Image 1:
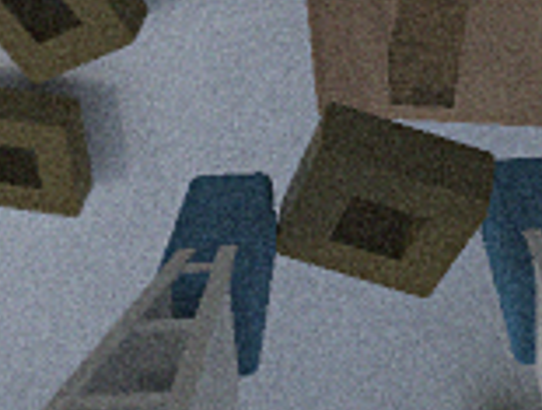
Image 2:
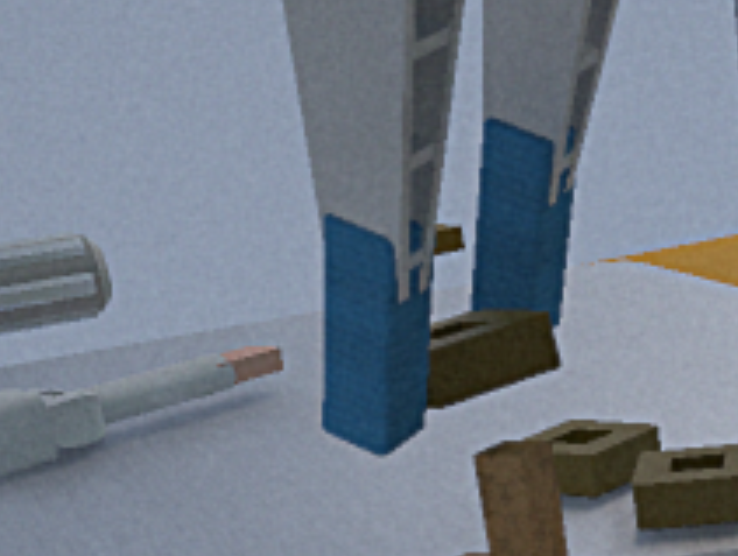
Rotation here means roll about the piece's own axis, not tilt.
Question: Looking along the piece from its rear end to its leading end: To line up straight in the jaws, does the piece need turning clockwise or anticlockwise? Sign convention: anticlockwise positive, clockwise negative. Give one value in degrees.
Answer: 22
